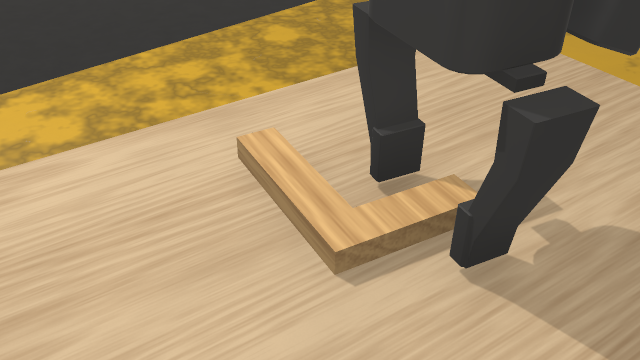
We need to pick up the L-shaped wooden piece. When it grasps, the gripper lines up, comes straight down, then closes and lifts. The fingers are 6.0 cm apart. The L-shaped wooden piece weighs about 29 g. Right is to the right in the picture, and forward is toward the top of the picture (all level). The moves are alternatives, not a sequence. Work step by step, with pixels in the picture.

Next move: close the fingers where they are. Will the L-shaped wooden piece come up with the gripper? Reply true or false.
Open fingertips: (399, 177) and (471, 246)
Their height above the table: 0.6 cm
Way in: clear.
The fingers overlap it by 0.7 cm from their tips.
Width at the pads: 2.3 cm
Once gripped, the pads press on it head-on.
Weight: about 29 g
Center of mass: (341, 199), 4.4 cm horizontally from the middle of where it's gripped
The pads can hold that.
Answer: true

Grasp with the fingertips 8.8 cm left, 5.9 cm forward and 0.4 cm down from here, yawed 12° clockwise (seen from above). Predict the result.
Open fingertips: (250, 123) and (269, 179)
Their height above the table: 0.2 cm
Way in: a finger hits the L-shaped wooden piece at (266, 172).
Answer: A finger hits the L-shaped wooden piece on the way in.

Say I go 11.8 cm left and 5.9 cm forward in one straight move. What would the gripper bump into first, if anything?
Path of the gripper's tip: (433, 209) to (206, 142)
Height above the table: 0.6 cm to 0.6 cm
After 2.2 cm, a finger hits the L-shaped wooden piece at (404, 226).
Answer: The L-shaped wooden piece

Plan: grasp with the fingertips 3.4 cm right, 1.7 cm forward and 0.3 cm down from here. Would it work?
Open fingertips: (459, 164) and (536, 228)
Their height above the table: 0.3 cm
Way in: clear.
Between the pads: nothing. They close 0.6 cm to the side of it.
Answer: No

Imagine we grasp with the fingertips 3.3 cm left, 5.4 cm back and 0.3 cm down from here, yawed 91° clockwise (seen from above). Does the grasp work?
Open fingertips: (305, 316) and (434, 273)
Their height above the table: 0.3 cm
Way in: clear.
Between the pads: nothing. They close 0.8 cm to the side of it.
Answer: No.
